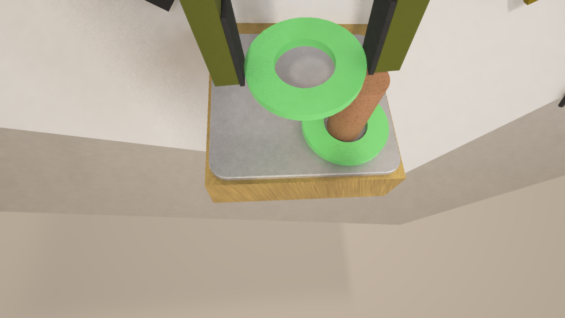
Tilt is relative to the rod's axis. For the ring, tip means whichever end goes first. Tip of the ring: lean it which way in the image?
Left

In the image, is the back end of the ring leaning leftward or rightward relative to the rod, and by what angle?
Leftward, 6.0°

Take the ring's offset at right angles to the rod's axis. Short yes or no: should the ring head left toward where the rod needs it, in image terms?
No

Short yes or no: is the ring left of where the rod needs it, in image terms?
Yes

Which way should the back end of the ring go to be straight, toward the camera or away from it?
Away from the camera, by 3.1°.

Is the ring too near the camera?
Yes
